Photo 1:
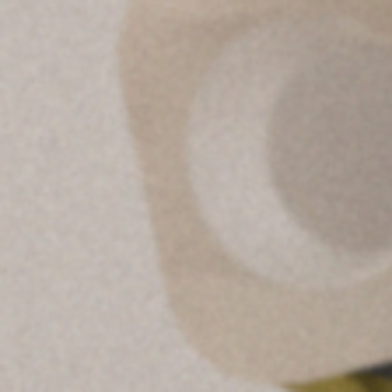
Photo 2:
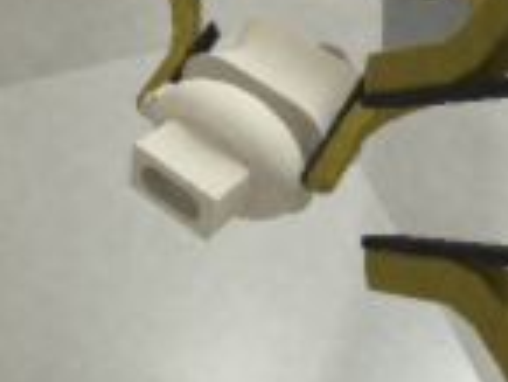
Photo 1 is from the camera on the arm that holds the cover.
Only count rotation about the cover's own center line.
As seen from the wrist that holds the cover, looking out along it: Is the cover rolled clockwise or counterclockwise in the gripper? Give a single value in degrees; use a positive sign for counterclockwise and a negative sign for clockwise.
12.7
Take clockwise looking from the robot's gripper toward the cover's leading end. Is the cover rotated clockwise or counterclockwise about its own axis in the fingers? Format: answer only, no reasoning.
Counterclockwise
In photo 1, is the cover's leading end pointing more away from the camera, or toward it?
Away
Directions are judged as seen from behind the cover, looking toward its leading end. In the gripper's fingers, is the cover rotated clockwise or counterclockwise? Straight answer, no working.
Counterclockwise
